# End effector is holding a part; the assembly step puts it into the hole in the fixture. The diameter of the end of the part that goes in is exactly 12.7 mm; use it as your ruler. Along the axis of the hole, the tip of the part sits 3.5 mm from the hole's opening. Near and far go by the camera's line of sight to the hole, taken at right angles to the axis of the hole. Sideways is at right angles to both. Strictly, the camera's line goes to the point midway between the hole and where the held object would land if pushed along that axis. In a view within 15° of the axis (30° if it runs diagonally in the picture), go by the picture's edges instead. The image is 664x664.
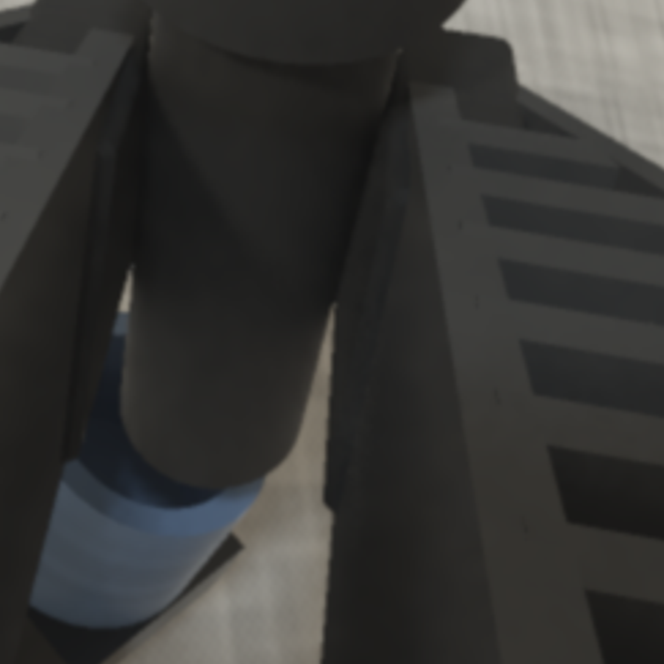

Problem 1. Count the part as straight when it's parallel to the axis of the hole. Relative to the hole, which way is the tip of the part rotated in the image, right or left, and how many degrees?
Right, 14 degrees

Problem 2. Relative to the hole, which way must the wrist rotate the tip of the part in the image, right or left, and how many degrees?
Left, 14 degrees

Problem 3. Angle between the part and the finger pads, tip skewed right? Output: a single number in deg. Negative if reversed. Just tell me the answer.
0

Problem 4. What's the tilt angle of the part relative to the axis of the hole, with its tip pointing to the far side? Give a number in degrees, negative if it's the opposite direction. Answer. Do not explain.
13
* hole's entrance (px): (151, 418)
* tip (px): (212, 405)
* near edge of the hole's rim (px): (102, 484)
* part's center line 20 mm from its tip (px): (240, 234)
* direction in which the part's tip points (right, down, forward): [-0.06, 0.64, 0.77]
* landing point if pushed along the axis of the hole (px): (192, 432)
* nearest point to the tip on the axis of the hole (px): (170, 390)
